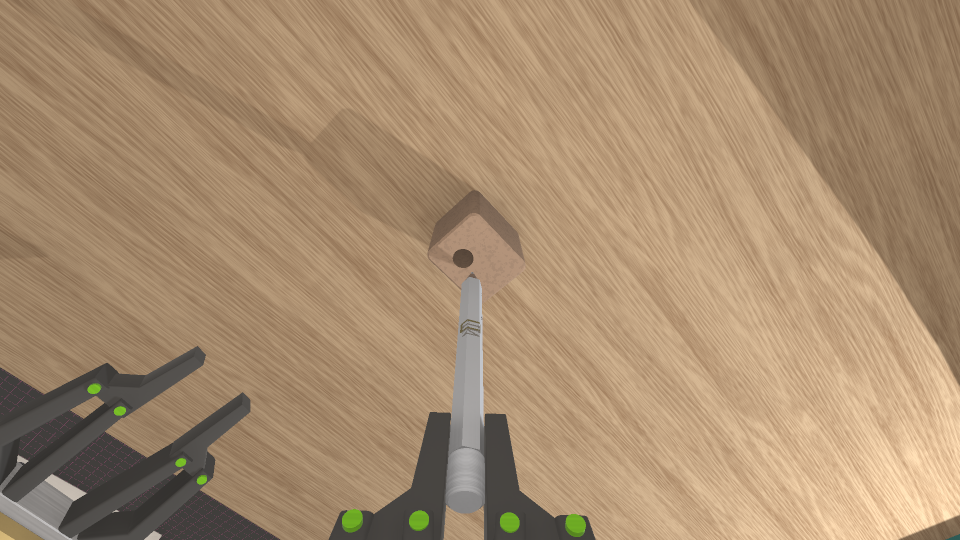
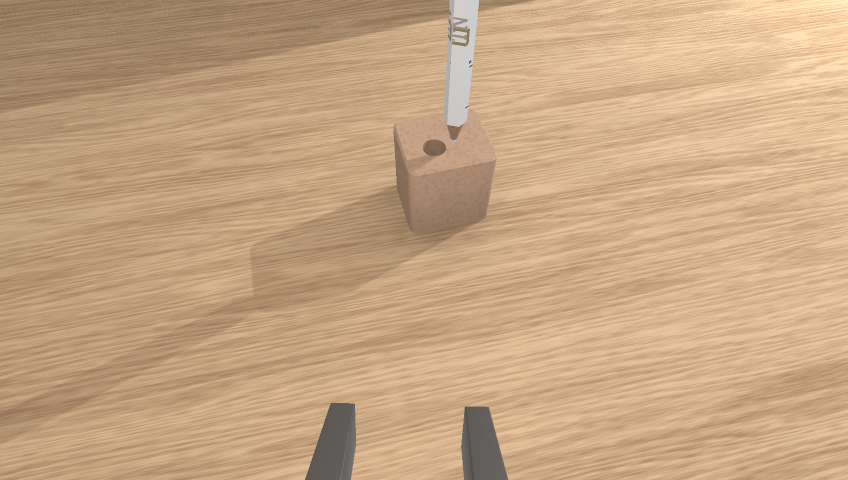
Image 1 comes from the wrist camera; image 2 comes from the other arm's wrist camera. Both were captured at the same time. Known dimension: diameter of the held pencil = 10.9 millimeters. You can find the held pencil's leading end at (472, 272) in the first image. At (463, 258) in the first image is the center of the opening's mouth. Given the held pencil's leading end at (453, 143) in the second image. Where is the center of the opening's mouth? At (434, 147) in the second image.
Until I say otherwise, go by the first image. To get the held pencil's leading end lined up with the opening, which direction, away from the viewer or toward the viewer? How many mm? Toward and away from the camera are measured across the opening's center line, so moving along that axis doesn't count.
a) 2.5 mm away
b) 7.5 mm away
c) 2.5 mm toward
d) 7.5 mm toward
d

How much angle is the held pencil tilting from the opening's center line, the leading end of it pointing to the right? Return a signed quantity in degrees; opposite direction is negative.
0
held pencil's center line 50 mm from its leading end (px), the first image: (470, 321)
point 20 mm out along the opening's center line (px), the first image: (461, 274)
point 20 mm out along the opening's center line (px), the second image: (435, 115)
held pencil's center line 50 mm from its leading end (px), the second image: (460, 52)
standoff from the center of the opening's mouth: 2.0 mm
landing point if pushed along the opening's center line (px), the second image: (453, 146)
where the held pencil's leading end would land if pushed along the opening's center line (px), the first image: (472, 271)
